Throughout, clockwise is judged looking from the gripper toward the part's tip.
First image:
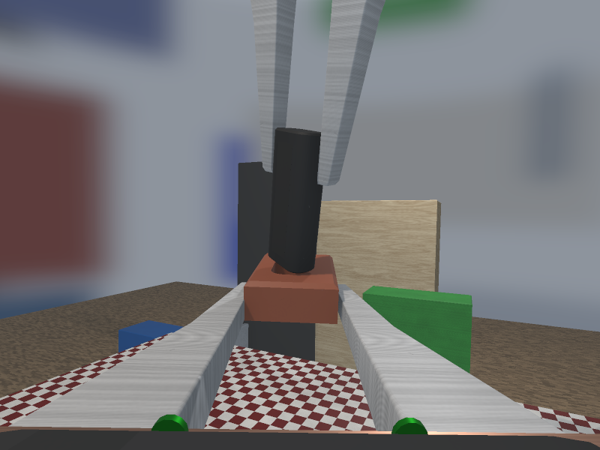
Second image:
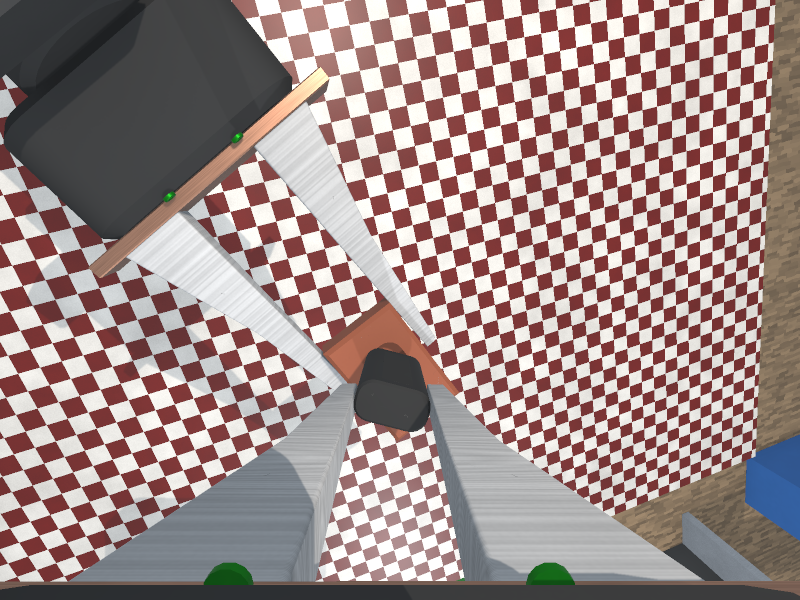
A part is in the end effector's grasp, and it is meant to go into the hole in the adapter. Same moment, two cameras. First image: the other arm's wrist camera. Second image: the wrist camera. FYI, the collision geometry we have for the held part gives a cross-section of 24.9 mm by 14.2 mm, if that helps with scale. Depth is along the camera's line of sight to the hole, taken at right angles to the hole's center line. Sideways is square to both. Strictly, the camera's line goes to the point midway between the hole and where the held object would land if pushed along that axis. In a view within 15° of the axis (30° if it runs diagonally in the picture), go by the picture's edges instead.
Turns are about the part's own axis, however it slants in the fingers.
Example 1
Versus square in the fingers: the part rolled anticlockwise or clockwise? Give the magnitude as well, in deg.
14.6° clockwise
